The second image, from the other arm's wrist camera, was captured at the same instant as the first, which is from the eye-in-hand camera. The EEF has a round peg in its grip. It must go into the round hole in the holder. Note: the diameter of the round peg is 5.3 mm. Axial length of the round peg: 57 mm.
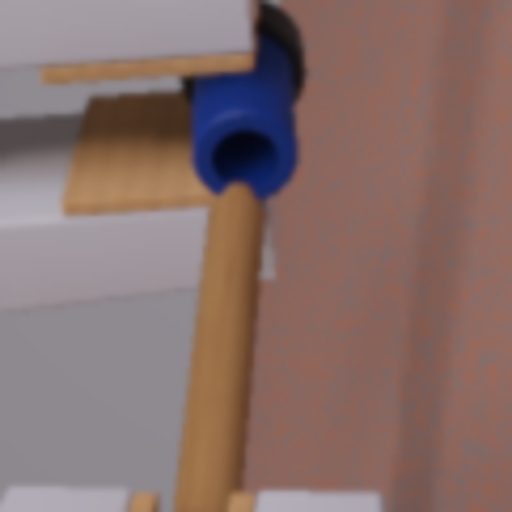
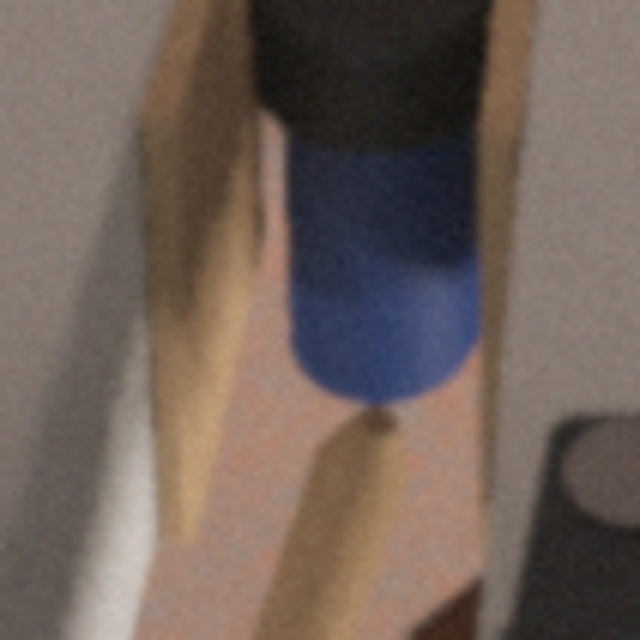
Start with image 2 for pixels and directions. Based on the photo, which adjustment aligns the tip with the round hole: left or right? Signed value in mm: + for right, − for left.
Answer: 0.4
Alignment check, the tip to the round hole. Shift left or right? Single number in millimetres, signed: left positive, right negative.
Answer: -0.4
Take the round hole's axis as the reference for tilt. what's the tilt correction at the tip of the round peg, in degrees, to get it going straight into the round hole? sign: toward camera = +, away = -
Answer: +4°
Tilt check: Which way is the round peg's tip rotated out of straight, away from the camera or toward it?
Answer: The tip is rotated 4° away from the camera.
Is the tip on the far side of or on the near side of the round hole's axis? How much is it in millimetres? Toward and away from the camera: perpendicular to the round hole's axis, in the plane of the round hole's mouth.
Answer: Near side, 0.6 mm
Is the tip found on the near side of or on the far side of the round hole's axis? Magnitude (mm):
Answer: Near side, 0.6 mm
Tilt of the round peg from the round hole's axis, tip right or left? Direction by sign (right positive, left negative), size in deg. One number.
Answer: 17
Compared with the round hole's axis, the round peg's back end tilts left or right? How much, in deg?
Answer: Left, 17°
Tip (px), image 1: (239,191)
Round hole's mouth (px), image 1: (245,158)
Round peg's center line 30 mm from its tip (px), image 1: (210,471)
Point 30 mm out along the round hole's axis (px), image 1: (249,344)
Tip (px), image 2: (378,420)
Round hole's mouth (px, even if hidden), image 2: (384,333)
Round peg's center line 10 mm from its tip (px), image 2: (327,565)
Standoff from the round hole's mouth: 5.5 mm
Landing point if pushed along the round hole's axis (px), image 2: (377,342)
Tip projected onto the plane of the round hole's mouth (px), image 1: (238,162)
